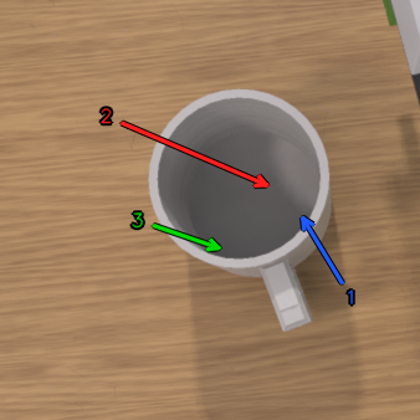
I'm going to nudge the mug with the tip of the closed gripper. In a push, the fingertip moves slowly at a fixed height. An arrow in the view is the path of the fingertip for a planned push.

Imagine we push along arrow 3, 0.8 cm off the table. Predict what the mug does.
It slides, and turns counterclockwise by about 15° (seen from above).
